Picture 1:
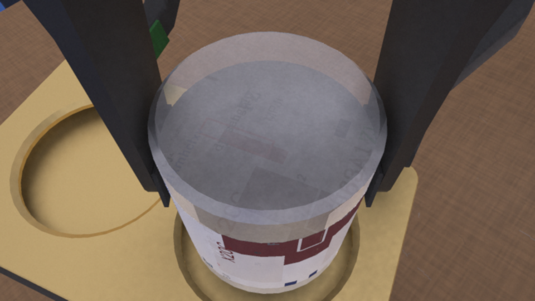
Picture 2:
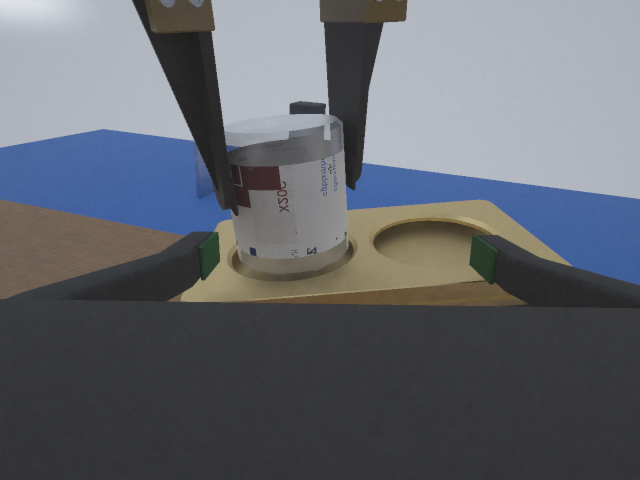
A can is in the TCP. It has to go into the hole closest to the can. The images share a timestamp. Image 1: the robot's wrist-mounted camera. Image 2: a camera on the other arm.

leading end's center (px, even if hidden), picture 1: (267, 216)
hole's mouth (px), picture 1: (266, 225)
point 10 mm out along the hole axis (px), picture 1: (266, 213)
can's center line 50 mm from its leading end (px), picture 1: (267, 132)
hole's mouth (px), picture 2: (292, 248)
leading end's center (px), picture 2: (294, 250)
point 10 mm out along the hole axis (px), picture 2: (290, 229)
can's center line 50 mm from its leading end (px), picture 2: (282, 144)
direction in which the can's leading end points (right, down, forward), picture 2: [0.07, 0.91, 0.41]
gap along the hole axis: 0.0 cm
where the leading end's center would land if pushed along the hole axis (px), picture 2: (294, 250)
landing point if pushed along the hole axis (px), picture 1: (267, 216)
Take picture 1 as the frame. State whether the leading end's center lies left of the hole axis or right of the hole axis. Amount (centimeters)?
0.0 cm
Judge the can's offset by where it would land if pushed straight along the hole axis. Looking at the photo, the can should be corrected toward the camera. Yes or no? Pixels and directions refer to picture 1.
Yes
